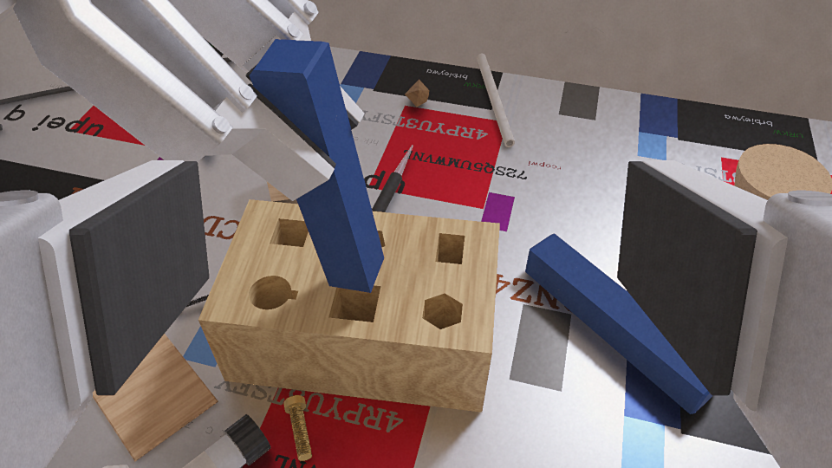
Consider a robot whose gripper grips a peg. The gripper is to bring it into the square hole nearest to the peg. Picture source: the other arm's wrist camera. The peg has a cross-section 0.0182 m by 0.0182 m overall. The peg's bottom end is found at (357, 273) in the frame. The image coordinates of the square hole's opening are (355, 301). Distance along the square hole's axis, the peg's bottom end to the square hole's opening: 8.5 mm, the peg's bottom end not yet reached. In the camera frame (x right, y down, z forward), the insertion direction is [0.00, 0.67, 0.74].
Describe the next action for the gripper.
Swing the peg's back end 7 degrees to the right, pivoting on its leading end. Twist it 8 degrees anticlockwise, as seen from its back end. Shift the peg 2 mm to the left and 8 mm toward the viewer. Then push it straight in.
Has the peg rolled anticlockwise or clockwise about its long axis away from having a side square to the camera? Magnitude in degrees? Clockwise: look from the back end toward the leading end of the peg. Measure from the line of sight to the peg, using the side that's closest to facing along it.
33 degrees clockwise
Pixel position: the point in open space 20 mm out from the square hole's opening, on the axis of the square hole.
(351, 271)
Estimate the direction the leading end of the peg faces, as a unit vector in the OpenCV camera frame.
[0.13, 0.65, 0.75]
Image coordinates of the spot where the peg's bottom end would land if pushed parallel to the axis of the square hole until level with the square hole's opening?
(358, 286)
